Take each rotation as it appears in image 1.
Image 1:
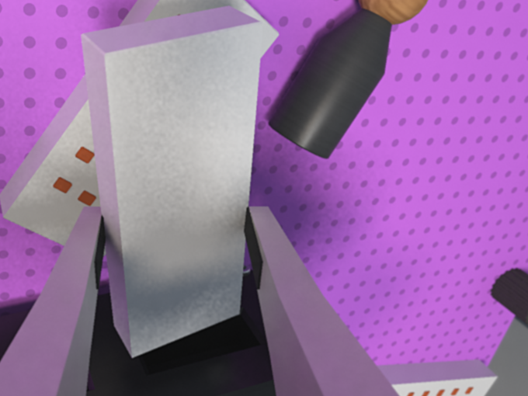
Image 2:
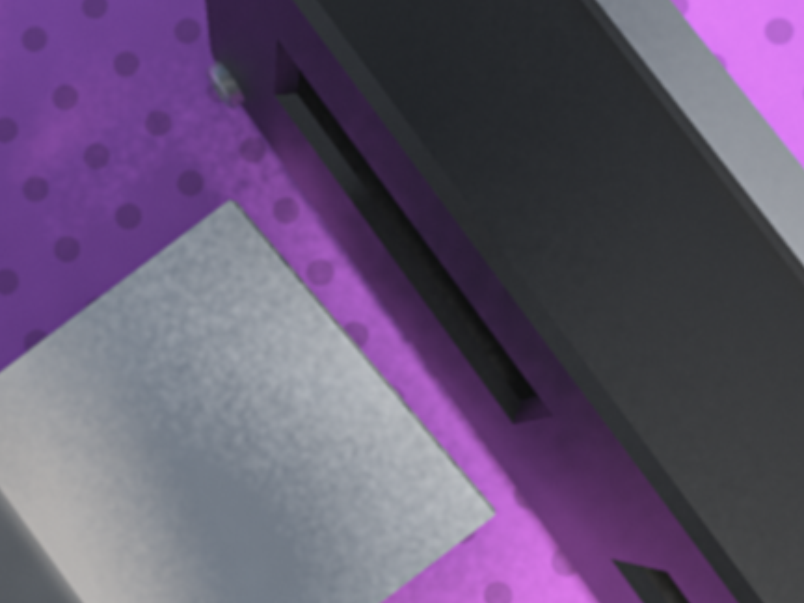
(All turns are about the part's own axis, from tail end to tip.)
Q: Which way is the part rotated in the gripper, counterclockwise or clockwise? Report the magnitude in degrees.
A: counterclockwise, 25.9 degrees
